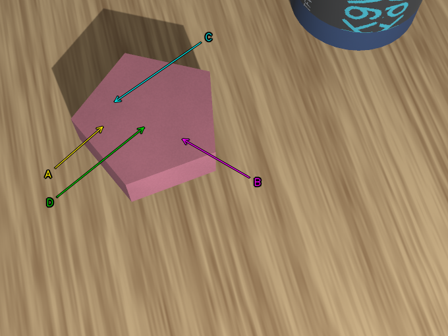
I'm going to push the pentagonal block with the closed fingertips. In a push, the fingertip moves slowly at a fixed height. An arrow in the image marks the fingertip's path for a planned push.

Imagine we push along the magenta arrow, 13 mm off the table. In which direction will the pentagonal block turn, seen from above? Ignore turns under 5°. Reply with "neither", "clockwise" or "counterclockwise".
neither
